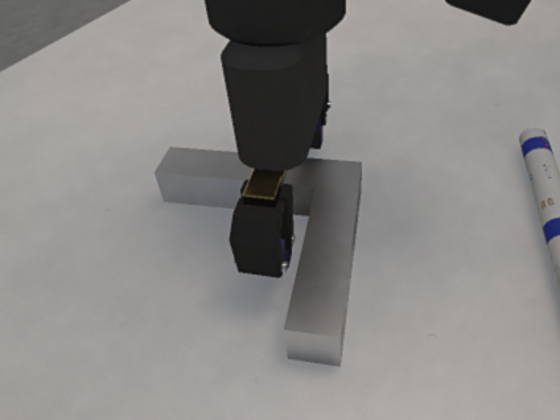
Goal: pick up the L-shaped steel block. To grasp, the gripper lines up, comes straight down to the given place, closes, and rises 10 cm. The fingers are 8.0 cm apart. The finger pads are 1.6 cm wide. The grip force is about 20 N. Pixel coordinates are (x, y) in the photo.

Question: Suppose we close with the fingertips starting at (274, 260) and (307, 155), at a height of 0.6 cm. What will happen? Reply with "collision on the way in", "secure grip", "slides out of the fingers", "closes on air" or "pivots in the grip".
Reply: secure grip
